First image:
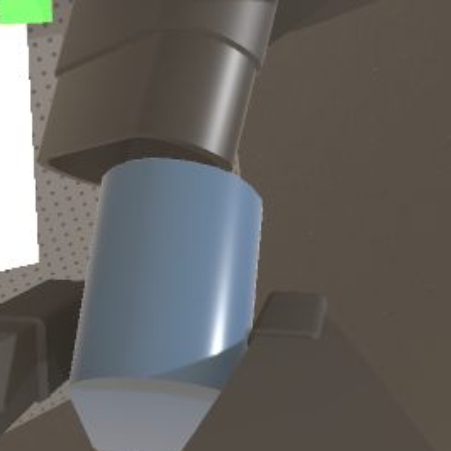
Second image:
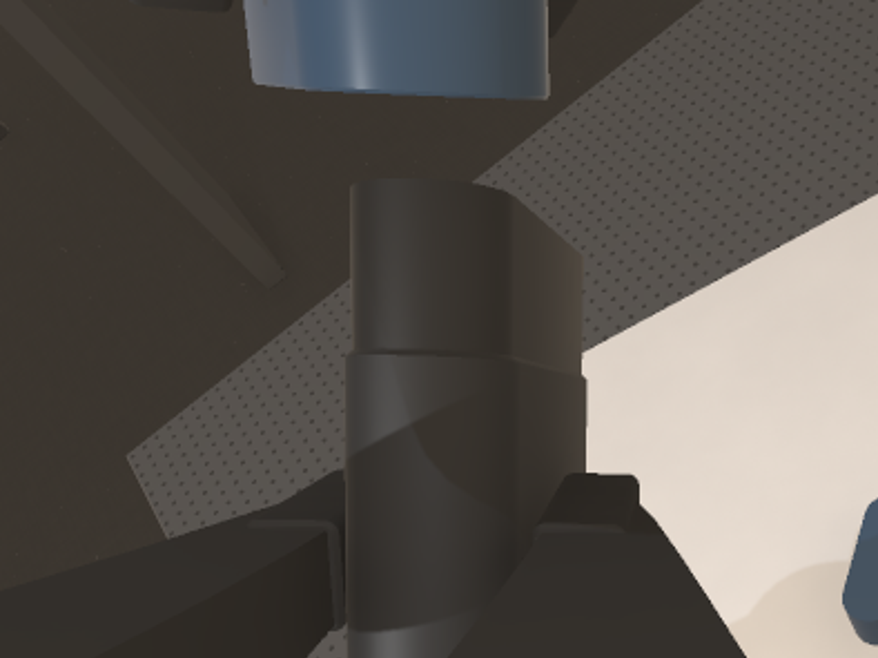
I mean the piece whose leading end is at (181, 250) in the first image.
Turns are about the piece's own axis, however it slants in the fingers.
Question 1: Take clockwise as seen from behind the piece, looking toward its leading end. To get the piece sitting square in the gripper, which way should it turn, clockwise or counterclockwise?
counterclockwise
